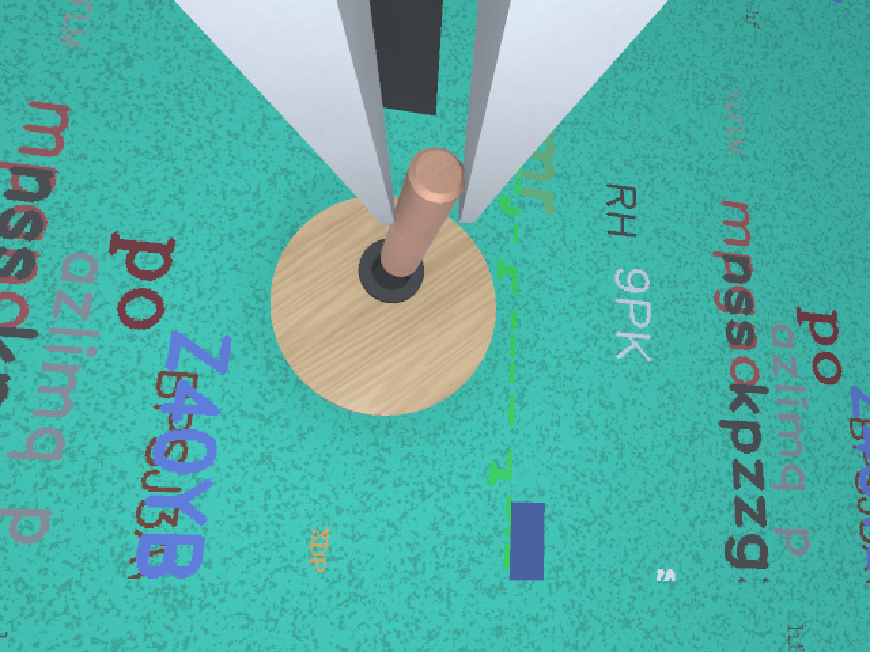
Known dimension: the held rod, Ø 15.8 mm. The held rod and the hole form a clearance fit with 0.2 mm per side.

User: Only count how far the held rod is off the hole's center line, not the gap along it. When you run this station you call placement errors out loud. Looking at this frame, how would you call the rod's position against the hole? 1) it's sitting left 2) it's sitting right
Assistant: 2
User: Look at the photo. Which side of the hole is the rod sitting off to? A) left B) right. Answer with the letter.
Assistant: B
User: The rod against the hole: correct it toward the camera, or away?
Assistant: toward the camera
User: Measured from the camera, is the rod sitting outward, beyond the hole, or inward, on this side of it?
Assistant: Outward
